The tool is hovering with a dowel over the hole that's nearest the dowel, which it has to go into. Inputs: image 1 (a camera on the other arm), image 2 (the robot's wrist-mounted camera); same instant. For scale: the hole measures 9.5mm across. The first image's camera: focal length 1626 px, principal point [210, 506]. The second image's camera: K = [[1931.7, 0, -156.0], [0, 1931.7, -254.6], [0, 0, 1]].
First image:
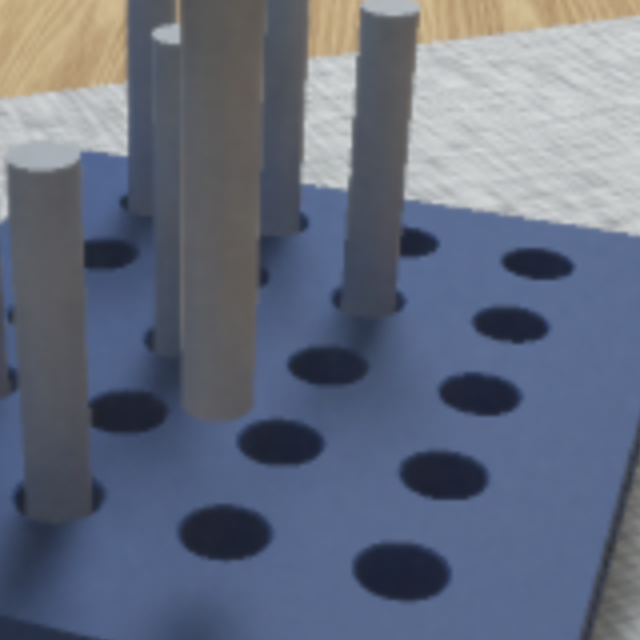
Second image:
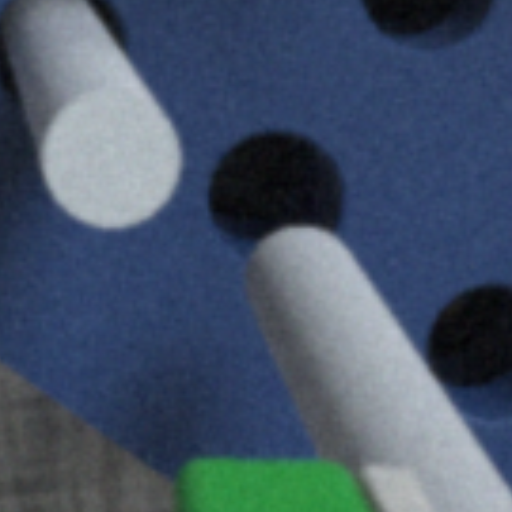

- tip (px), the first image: [217, 401]
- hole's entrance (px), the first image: [225, 532]
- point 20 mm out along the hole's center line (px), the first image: [228, 362]
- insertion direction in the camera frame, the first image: [-0.01, 0.83, 0.56]
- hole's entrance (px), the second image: [275, 200]
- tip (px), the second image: [301, 282]
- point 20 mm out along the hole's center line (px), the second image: [336, 276]
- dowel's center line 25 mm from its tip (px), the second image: [391, 443]
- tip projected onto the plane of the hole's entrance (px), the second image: [255, 219]
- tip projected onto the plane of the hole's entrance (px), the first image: [214, 541]
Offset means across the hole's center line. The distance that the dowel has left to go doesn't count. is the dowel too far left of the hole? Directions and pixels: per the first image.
yes
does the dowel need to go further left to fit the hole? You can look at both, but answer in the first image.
no
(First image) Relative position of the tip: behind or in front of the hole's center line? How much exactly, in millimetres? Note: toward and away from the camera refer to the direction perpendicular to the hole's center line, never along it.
in front, 1.7 mm
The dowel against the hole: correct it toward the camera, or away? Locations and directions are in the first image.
away
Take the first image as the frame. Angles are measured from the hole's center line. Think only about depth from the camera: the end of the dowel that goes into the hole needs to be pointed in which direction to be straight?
Toward the camera
